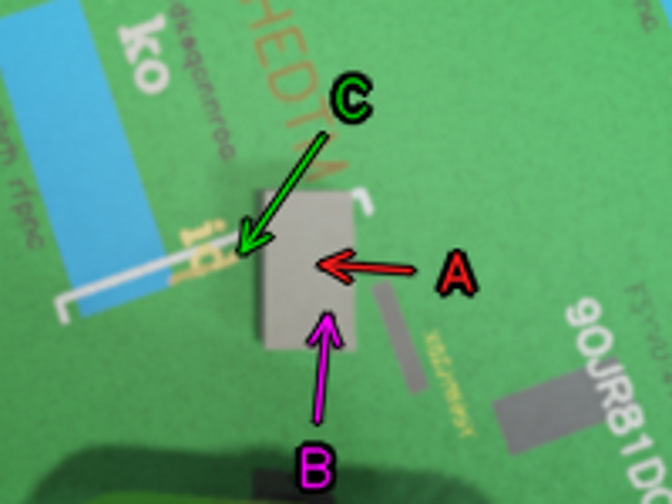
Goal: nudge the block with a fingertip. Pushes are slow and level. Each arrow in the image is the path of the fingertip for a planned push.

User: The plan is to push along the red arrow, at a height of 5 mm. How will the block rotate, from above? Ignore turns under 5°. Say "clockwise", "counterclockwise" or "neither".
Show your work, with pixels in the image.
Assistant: The push goes from (411, 270) to (322, 264).
In the image, it goes mostly left.
The center of mass is at (304, 265). Projected to the push's height, it's at (300, 263).
The push's line passes through the center of mass.
Pushing left, through the center of mass, slides it with almost no turn.
Answer: neither
